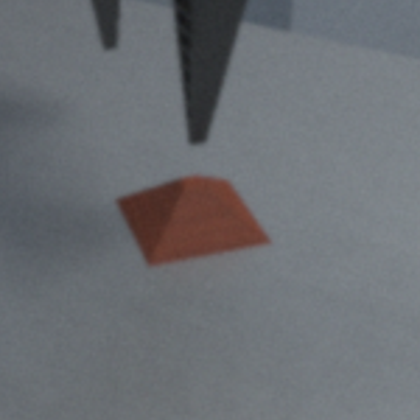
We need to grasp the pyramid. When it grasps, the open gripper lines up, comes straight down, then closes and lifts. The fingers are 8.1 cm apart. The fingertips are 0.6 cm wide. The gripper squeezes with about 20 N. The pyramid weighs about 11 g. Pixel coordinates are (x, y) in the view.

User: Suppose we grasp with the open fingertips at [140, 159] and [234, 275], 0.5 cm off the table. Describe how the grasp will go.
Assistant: It slips out of the fingers as they lift.
